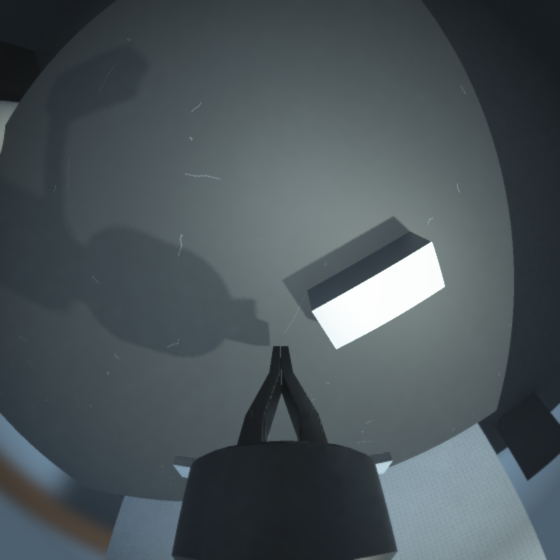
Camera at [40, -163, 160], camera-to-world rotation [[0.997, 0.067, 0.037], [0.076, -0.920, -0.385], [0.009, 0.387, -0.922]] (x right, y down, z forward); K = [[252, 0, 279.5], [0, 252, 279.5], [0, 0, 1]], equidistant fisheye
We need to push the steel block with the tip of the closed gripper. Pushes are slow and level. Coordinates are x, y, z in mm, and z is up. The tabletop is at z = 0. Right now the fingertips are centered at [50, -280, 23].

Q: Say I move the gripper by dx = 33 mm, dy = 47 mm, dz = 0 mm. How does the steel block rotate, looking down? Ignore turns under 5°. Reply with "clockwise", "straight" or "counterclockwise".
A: clockwise

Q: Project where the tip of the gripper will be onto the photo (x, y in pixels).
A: [339, 301]

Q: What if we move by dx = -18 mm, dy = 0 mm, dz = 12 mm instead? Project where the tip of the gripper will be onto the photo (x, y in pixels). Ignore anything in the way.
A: [254, 368]

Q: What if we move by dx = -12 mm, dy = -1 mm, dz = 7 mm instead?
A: [263, 364]
